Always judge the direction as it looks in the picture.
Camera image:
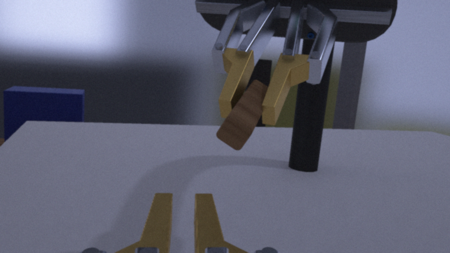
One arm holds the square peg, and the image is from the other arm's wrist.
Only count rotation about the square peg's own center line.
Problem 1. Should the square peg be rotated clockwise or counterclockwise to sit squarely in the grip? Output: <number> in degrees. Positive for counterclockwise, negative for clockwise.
29
